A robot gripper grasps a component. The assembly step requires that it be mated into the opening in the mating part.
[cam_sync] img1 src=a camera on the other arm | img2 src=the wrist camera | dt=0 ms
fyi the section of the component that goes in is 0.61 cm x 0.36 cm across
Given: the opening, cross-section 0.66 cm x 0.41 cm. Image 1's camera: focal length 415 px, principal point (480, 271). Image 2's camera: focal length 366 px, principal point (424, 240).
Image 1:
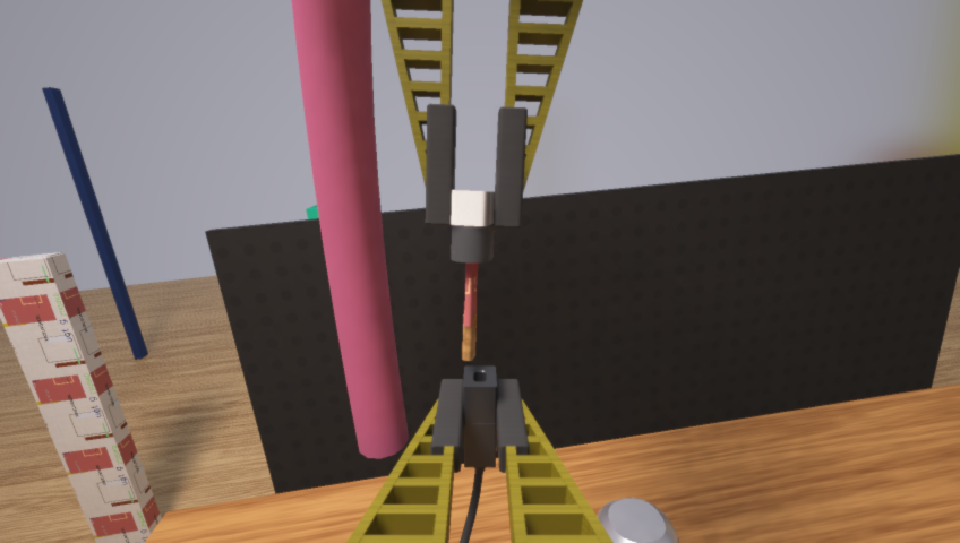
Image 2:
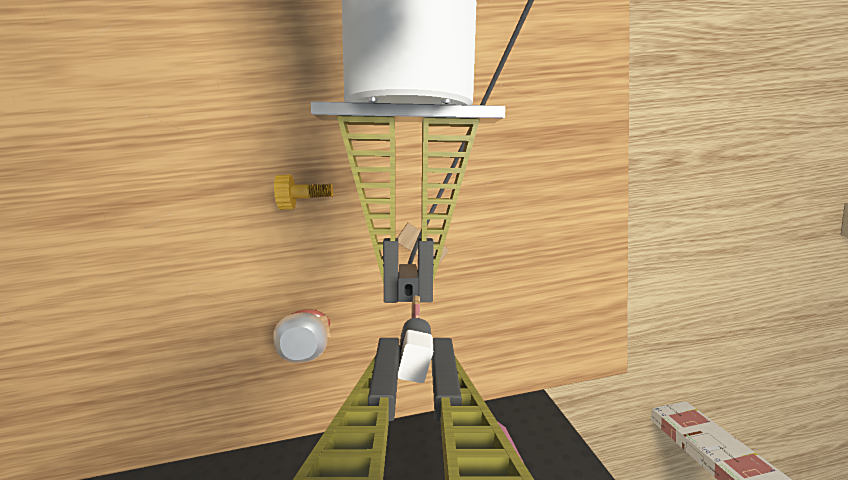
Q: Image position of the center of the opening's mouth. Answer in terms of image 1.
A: (479, 376)
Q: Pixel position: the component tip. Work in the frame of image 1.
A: (468, 357)
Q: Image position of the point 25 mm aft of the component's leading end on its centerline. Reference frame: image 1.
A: (471, 285)
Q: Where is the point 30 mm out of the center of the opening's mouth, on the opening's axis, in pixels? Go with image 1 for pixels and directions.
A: (479, 290)
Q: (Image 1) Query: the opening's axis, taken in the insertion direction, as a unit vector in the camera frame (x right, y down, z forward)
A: [0.00, 0.96, 0.28]
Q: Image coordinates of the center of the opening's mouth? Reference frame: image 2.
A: (408, 290)
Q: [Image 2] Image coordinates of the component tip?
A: (415, 300)
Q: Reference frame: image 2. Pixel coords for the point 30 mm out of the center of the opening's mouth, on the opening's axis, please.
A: (409, 311)
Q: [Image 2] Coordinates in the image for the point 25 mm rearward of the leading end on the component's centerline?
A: (415, 324)
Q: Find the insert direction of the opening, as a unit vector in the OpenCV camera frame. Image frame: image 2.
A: [-0.06, -0.18, 0.98]
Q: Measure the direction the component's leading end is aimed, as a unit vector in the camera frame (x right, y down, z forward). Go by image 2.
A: [-0.02, -0.27, 0.96]
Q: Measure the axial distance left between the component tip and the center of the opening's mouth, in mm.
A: 4.5
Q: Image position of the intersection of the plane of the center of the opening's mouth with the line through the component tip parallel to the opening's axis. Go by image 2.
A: (415, 297)
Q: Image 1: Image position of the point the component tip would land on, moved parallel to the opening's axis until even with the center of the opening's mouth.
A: (468, 369)
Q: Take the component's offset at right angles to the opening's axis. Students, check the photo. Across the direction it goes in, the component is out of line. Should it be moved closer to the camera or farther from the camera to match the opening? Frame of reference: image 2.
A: Closer
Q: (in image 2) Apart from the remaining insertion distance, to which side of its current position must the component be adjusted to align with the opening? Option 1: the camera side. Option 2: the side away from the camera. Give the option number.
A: 1
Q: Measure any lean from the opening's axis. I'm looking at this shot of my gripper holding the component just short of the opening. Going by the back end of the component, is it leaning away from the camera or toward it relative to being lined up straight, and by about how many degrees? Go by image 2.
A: Away from the camera, 5°
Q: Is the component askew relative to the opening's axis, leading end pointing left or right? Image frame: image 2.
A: Right
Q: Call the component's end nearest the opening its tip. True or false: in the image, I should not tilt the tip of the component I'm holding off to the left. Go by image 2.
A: False
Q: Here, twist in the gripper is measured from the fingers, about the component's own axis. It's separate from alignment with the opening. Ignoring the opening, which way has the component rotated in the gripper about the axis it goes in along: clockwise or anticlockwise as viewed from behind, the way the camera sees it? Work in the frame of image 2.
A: clockwise
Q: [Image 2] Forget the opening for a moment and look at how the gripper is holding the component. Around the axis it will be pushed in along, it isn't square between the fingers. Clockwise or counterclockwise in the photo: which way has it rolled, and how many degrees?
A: clockwise, 13 degrees
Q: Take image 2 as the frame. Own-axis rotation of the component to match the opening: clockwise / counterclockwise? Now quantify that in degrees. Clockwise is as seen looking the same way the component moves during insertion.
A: 13° counterclockwise
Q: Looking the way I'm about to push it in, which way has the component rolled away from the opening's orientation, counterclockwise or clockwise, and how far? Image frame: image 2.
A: Clockwise, 13°.
